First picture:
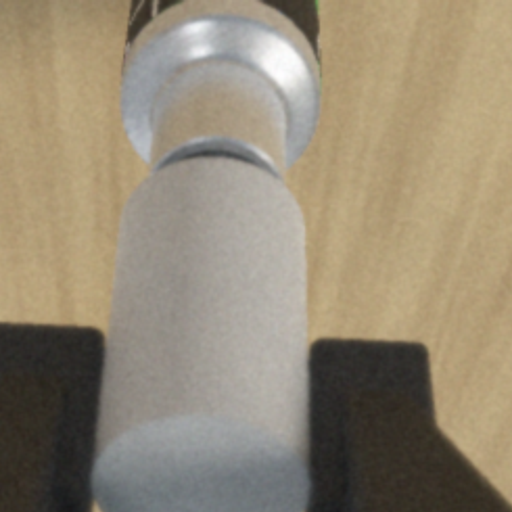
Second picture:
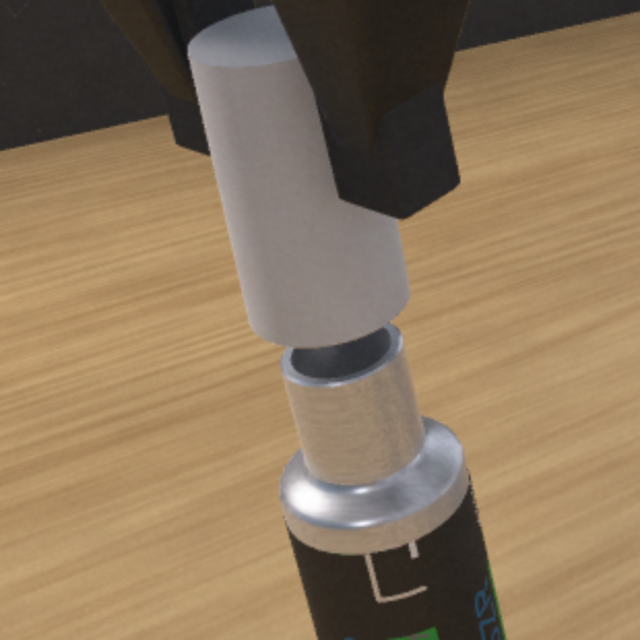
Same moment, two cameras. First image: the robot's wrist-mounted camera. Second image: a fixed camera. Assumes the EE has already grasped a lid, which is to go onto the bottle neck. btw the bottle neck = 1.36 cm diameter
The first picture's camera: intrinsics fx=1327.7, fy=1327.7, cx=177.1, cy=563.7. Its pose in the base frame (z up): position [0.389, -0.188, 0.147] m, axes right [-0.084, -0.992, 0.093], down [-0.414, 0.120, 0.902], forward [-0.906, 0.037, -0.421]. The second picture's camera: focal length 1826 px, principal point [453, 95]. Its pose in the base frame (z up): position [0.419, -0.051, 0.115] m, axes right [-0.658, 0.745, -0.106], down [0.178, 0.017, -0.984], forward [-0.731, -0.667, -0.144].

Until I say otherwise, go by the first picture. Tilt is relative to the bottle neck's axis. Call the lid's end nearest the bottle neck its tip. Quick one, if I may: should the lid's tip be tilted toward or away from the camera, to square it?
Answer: Away
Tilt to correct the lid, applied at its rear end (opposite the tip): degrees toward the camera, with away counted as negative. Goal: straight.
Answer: 3°
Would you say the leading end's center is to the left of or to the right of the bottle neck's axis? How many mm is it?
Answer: left, 0.2 mm
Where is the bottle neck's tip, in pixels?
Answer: [215, 199]
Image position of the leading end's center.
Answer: [211, 233]
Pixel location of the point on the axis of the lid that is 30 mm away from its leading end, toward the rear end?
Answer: [200, 475]
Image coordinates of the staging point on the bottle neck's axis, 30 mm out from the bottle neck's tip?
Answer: [204, 416]
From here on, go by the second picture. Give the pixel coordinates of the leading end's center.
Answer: [330, 306]
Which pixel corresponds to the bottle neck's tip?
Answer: [340, 349]
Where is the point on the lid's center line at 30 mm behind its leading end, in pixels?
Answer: [276, 47]
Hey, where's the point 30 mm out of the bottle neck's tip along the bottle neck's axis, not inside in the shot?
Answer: [279, 101]
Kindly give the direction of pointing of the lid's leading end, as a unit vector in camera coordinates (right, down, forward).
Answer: [0.15, 0.91, 0.37]
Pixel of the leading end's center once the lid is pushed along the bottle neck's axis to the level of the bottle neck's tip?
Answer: [341, 350]
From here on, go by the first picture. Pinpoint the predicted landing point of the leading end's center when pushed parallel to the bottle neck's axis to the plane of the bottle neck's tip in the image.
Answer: [213, 198]
